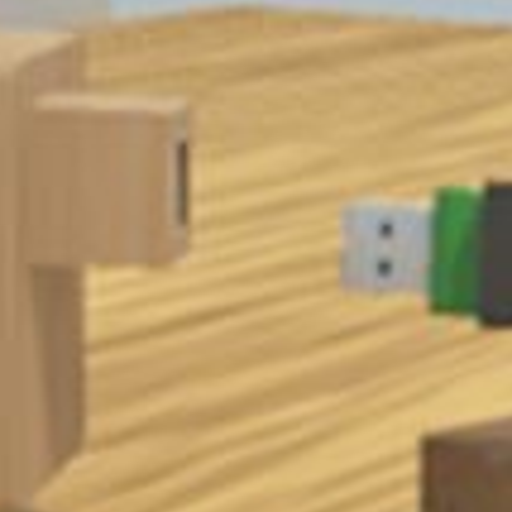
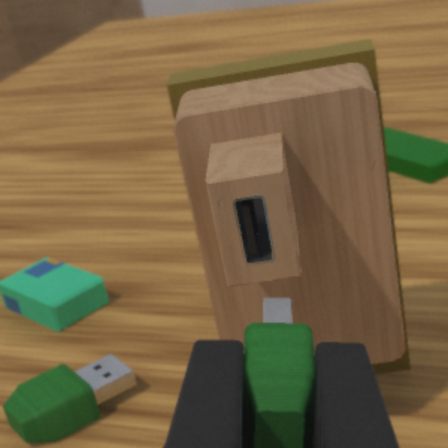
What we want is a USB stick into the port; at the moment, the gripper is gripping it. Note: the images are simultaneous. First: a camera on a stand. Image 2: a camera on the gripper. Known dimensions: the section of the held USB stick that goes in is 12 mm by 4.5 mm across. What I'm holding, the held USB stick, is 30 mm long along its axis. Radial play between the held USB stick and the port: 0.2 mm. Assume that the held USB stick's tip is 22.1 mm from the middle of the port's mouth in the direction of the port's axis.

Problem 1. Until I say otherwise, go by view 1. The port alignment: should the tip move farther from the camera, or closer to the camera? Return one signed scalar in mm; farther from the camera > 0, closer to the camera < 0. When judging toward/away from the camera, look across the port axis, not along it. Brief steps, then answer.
View 1: tip at [345, 246], port at [182, 183]
View 2: tip at [276, 329], port at [254, 230]
Let g be the gap along the axis, d the offset away from view 1's camera, and s the offset downward in view 1
s ≈ 7.4 mm
In view 1 it looks 22.4 mm out along the axis: 0.98 g + 0.21 d = 22.4
In view 2 it looks 3.9 mm across the axis (right is positive): 1.0 d + 0.01 s = 3.9
Solving: g = 22.0 mm, d = 3.8 mm
So: -3.8
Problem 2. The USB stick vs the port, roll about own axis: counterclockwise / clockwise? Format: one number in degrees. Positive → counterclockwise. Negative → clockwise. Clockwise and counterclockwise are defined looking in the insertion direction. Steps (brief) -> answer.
Across its tip, its midline runs from [343, 291] to [348, 202]
Matched to the port, that would run from [344, 290] to [346, 202]
So it's rolled about 11° clockwise
So: -11
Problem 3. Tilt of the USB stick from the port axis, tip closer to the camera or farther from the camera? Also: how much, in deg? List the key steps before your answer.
If it were straight, the USB stick would be seen about 81° from end-on
It's seen about 81° from end-on
Its back end leans 81 - 81 = 0°
So: 0°
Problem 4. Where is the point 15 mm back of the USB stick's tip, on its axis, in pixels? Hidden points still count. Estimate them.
[456, 252]
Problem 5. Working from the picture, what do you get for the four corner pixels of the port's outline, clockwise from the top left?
[178, 140], [186, 135], [185, 225], [177, 232]
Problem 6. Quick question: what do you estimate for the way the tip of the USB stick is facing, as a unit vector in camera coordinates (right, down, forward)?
[-0.98, -0.05, 0.17]
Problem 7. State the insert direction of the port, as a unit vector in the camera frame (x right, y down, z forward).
[-0.98, -0.05, 0.17]
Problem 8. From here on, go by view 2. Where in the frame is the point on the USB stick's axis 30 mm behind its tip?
[278, 443]
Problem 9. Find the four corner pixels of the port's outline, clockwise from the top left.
[234, 201], [262, 197], [273, 259], [247, 263]
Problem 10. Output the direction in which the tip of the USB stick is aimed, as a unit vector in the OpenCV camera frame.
[0.02, -0.48, 0.88]
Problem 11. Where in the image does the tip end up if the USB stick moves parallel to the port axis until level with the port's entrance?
[274, 268]
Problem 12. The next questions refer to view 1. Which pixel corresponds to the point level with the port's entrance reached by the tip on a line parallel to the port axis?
[185, 238]
